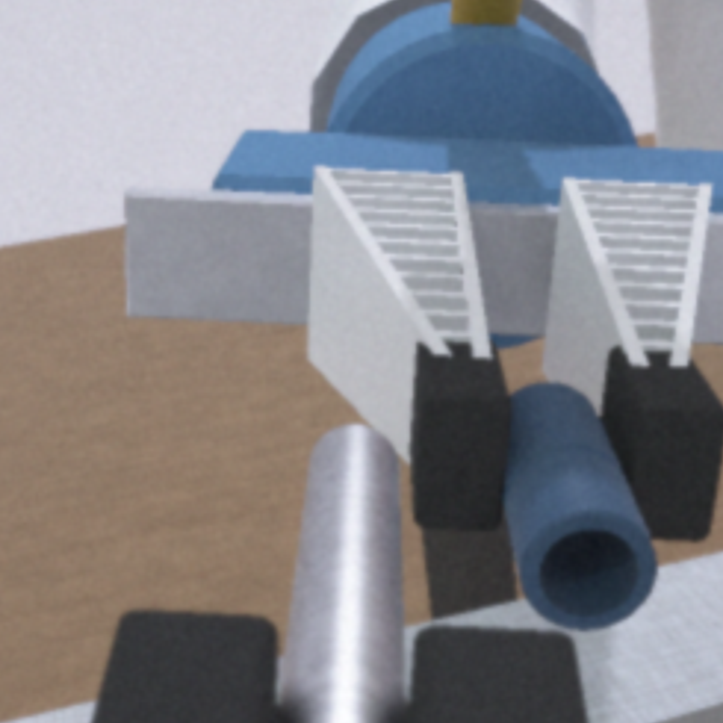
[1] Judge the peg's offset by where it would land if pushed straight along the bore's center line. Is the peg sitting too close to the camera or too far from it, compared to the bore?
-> Too close
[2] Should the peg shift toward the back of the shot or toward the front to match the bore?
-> Toward the back
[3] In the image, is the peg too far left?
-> Yes
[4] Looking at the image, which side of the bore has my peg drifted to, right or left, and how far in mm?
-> Left, 19 mm
